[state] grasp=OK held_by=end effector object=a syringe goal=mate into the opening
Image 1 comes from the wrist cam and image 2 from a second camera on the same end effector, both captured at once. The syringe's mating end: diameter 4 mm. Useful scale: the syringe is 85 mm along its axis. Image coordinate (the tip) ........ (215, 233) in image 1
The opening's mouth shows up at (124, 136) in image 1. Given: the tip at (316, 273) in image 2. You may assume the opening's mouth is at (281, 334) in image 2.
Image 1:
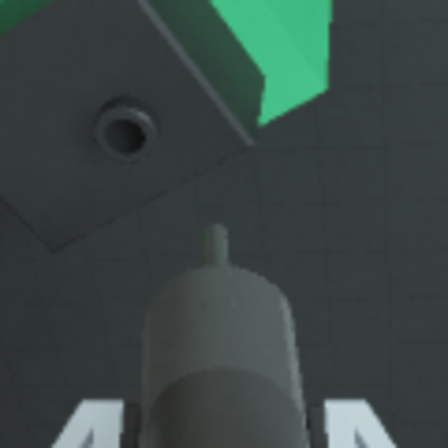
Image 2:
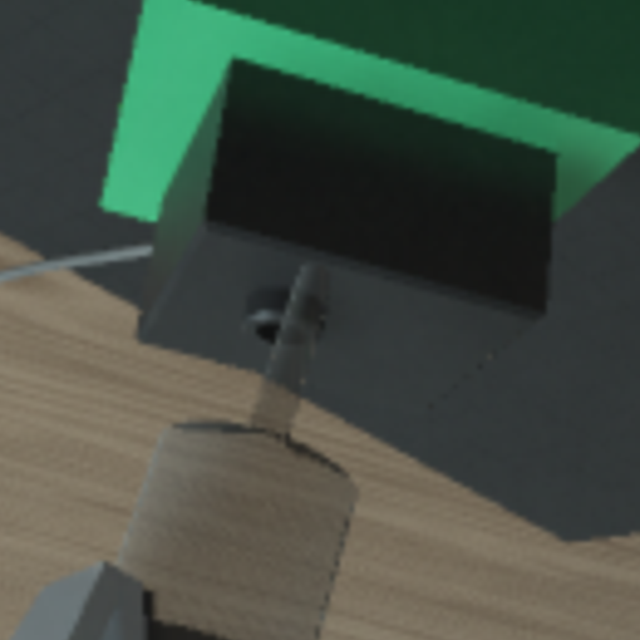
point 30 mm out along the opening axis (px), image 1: (79, 267)
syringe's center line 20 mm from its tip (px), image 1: (218, 316)
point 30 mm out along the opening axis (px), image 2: (243, 592)
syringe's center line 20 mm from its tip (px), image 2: (262, 450)
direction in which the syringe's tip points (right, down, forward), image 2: [0.29, -0.86, 0.42]
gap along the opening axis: 2.0 mm
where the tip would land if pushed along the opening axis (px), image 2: (319, 255)
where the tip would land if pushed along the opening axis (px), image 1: (216, 225)

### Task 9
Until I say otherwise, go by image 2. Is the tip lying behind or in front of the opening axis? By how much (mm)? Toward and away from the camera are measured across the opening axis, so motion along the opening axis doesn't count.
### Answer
19.3 mm in front

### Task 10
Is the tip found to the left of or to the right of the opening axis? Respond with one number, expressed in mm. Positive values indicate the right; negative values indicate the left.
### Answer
2.7

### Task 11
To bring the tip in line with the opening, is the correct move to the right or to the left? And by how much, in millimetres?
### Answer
2.7 mm left

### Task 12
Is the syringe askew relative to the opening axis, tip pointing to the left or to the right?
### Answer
right

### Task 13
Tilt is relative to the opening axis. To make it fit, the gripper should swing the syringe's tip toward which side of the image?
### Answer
Left

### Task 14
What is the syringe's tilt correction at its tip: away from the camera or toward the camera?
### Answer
The tip needs 3° toward the camera.
